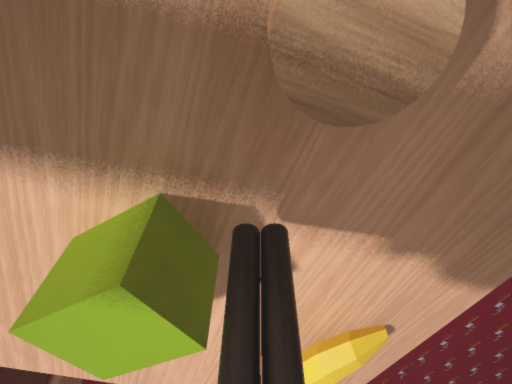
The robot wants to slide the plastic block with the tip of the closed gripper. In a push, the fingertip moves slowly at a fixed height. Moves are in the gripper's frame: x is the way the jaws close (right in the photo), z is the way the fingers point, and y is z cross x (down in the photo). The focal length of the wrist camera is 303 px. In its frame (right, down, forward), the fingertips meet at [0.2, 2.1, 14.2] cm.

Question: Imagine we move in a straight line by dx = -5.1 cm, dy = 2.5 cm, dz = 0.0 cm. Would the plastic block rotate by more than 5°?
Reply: No

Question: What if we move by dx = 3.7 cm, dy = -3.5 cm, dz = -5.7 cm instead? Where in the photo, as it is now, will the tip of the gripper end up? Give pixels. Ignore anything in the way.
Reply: [411, 298]

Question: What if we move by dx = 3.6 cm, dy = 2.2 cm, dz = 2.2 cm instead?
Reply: [323, 237]

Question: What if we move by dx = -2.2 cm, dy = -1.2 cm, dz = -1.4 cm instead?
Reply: [205, 239]

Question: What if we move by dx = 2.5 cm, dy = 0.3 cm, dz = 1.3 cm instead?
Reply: [308, 221]

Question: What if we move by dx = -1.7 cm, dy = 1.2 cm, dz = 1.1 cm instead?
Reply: [228, 238]

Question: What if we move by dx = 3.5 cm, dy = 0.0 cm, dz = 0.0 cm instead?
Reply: [334, 236]
